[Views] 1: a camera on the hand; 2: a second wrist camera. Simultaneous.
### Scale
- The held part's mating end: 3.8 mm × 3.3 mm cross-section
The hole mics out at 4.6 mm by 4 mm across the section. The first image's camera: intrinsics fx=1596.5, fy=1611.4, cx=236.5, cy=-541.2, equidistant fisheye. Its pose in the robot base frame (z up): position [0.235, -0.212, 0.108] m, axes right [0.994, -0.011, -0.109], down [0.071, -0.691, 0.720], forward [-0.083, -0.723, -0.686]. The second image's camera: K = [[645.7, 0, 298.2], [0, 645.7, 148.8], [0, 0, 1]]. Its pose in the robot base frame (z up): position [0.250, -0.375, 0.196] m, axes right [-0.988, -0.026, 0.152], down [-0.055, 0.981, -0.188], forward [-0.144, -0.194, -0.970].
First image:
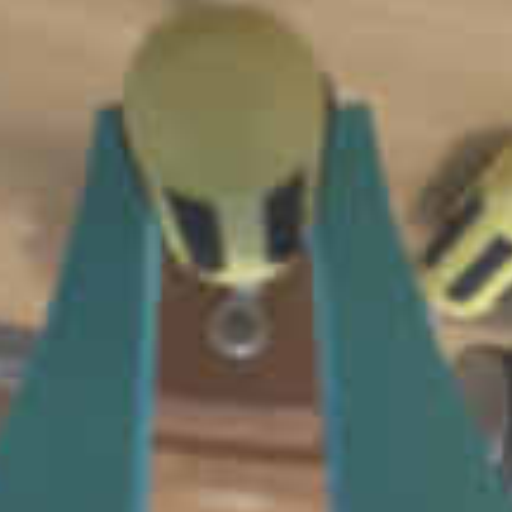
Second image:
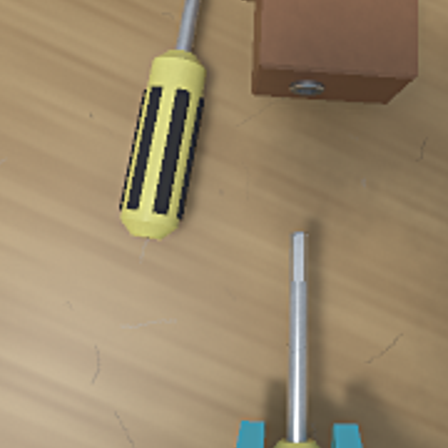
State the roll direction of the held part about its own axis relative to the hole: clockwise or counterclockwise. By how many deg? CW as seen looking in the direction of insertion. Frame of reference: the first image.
Hard to tell from this view: probably between 27 deg clockwise and 12 deg counterclockwise. A closer look or another angle would help.
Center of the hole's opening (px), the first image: (239, 324)
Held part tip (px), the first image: (246, 282)
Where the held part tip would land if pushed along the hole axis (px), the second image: (302, 88)
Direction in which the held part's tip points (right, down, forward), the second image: [0.01, -0.95, 0.30]
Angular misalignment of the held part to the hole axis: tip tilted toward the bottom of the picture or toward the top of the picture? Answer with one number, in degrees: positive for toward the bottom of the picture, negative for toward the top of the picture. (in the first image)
-6
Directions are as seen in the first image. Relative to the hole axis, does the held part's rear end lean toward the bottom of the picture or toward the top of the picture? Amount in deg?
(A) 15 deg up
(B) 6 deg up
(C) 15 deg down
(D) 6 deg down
D
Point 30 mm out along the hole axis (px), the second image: (303, 229)
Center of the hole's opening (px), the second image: (307, 91)
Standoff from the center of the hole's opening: 31 mm
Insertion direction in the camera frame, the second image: [0.03, -0.98, 0.19]
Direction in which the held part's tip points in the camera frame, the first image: [0.02, 0.61, 0.79]
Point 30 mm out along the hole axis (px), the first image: (236, 264)
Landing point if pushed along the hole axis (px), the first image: (248, 342)
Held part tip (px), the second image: (298, 233)
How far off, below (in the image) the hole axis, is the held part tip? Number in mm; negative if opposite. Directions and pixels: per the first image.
+2
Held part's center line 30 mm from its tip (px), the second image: (297, 388)
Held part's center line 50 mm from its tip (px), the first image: (235, 191)
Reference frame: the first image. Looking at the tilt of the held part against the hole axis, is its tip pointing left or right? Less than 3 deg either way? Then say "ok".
ok
